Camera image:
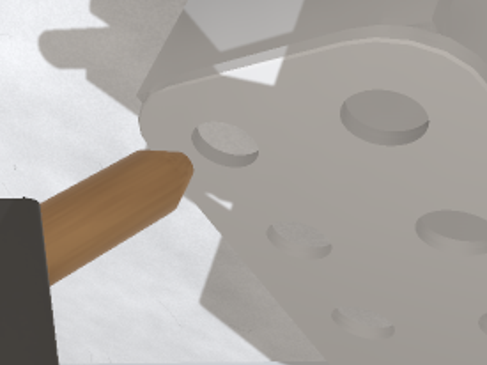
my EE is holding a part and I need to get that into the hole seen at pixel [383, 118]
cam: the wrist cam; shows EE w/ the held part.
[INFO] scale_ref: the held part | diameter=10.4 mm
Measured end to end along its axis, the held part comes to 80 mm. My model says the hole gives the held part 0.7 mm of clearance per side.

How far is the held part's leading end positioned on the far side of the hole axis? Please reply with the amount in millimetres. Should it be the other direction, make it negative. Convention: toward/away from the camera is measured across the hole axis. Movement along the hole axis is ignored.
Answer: 3.3
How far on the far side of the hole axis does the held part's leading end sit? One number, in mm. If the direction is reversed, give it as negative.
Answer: 3.3
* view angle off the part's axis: 49°
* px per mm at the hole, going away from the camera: 4.9
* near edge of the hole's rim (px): (398, 92)
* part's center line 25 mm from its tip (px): (57, 237)
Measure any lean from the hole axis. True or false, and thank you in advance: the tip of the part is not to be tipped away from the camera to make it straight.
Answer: True
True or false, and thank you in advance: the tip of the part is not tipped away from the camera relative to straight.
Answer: False
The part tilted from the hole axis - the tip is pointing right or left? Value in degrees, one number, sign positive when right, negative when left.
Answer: 24
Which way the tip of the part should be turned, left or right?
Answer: It should be turned to the left.
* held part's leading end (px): (181, 165)
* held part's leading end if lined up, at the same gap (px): (350, 211)
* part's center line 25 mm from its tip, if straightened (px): (114, 301)
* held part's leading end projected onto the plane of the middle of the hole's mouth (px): (221, 83)
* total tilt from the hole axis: 28°
